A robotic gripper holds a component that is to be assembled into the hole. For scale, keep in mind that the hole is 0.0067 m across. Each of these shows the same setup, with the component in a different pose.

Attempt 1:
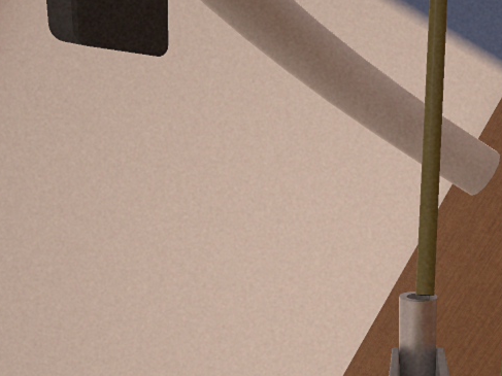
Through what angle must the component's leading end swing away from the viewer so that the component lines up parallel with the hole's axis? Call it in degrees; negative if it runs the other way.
20

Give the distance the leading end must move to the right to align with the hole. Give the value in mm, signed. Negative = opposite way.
-2

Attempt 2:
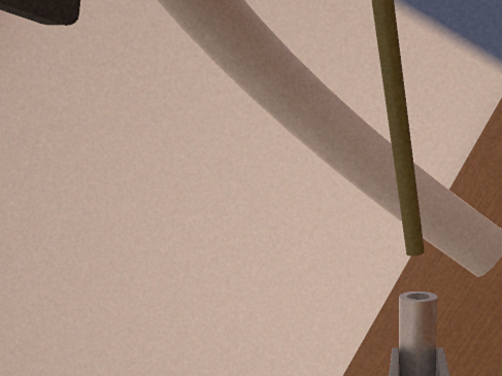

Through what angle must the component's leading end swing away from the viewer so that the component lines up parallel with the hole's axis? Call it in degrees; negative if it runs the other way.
-9

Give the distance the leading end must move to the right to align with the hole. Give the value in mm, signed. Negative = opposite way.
1

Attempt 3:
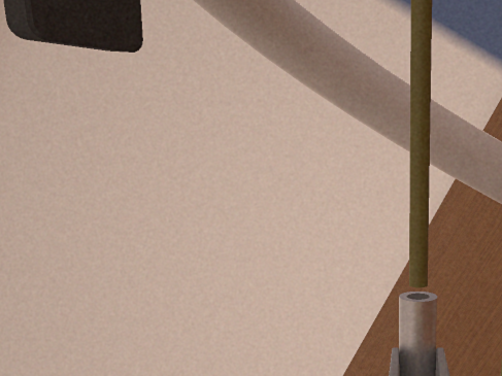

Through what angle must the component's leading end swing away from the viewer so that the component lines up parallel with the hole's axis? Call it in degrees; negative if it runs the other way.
0

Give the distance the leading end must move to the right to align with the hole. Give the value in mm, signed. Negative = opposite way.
0

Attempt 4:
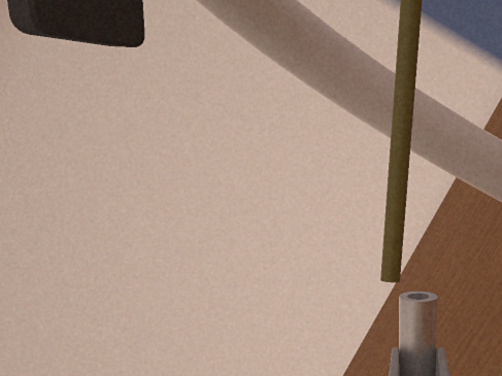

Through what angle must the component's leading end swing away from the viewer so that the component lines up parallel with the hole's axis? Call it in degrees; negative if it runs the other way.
5

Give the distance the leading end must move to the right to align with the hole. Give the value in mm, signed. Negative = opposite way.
8

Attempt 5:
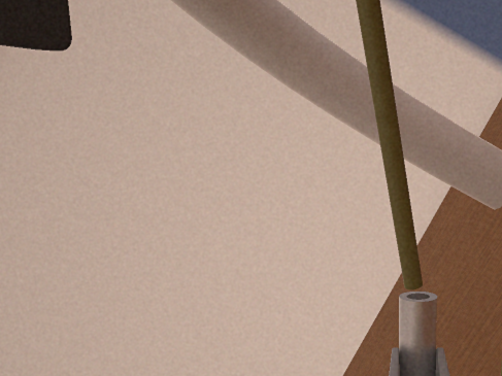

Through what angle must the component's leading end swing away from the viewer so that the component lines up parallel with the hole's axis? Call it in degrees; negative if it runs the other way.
-13

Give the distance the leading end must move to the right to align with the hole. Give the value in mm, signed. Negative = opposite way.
1

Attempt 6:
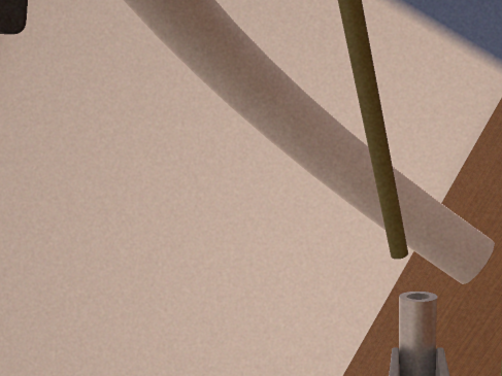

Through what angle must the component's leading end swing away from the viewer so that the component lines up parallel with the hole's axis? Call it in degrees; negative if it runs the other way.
-19

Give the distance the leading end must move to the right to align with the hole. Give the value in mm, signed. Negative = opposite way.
6

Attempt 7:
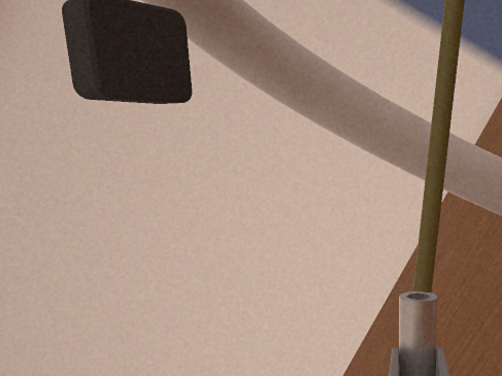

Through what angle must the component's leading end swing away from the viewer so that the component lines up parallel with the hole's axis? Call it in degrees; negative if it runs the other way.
9

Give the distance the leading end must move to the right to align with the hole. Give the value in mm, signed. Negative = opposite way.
-1

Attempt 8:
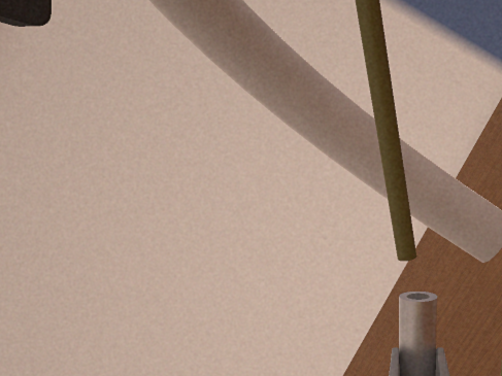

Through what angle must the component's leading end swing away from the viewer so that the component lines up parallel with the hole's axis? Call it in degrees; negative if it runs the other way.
-12

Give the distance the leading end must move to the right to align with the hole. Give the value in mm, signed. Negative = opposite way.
3
